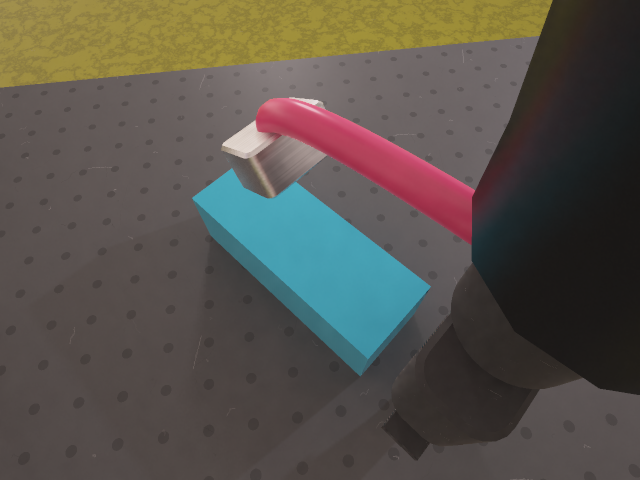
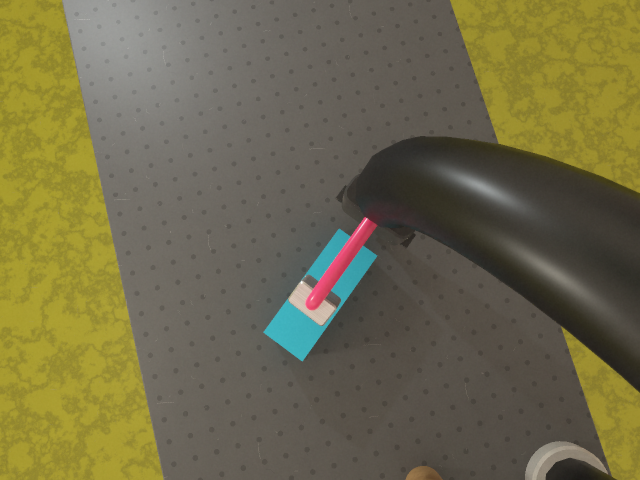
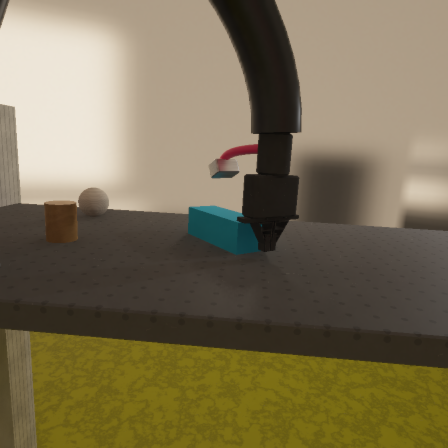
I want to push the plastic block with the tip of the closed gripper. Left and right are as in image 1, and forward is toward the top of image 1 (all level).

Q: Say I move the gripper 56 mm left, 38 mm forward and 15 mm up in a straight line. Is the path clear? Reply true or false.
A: false
